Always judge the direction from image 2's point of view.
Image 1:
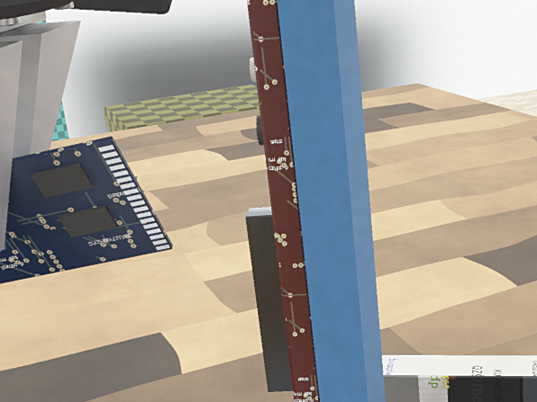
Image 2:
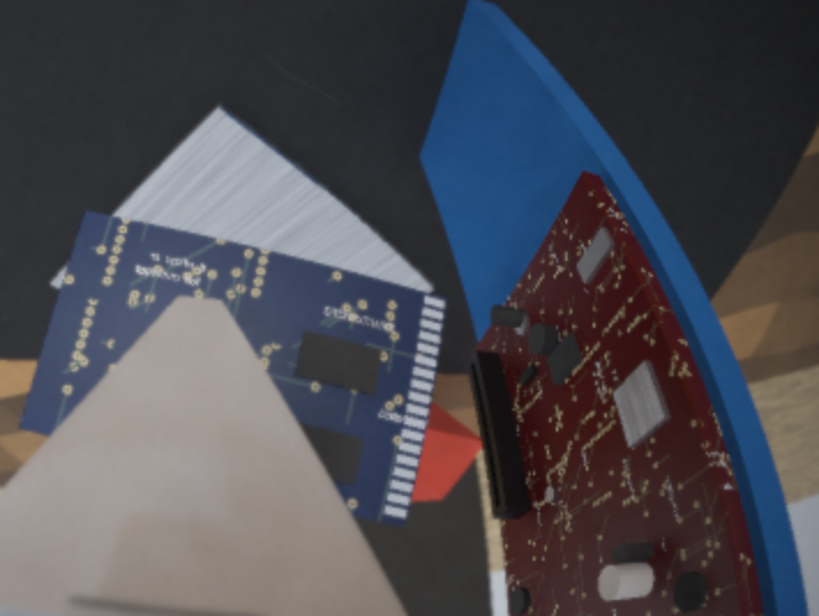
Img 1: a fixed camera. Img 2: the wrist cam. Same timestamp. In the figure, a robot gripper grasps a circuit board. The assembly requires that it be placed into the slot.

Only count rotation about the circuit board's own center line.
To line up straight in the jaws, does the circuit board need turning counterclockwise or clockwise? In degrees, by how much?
Counterclockwise, 24.2°
